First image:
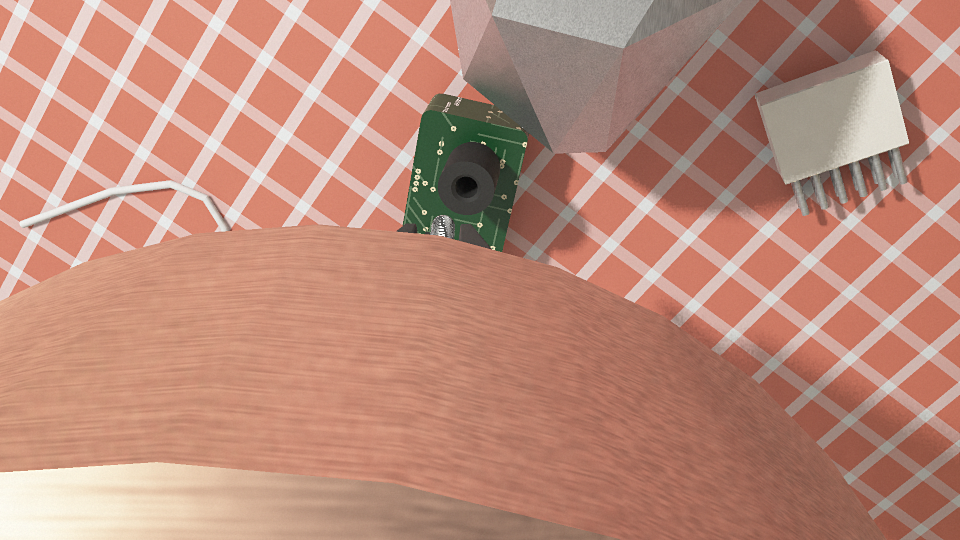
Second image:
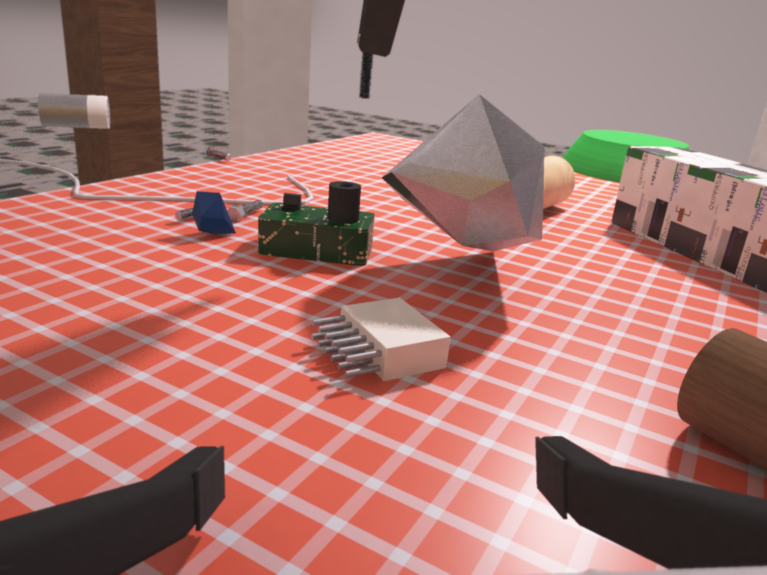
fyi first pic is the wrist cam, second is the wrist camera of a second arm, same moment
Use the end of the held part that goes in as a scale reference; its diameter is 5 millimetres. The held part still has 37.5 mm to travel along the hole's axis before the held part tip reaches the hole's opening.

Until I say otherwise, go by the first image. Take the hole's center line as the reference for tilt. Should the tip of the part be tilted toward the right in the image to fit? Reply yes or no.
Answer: yes
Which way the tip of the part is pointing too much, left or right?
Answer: It points too much to the left.
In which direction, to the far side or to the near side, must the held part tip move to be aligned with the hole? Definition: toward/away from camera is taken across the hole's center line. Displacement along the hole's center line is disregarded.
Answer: Far side
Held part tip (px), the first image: (443, 225)
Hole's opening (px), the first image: (465, 188)
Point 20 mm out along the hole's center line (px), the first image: (454, 219)
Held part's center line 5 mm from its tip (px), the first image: (442, 234)
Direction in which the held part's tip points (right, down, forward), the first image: [0.01, -0.44, 0.90]
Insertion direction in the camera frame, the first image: [0.11, -0.43, 0.89]
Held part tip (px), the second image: (364, 97)
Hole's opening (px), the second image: (345, 184)
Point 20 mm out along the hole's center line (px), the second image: (347, 139)
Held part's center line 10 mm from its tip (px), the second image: (366, 72)
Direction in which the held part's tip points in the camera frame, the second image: [-0.09, 0.88, 0.48]
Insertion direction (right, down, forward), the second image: [-0.08, 0.92, 0.38]
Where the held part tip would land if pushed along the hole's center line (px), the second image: (358, 185)
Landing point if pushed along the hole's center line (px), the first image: (466, 166)
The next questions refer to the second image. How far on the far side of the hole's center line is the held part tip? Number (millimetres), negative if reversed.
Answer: 0.3
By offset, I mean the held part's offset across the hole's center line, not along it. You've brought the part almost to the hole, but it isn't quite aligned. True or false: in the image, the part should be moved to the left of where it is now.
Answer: True
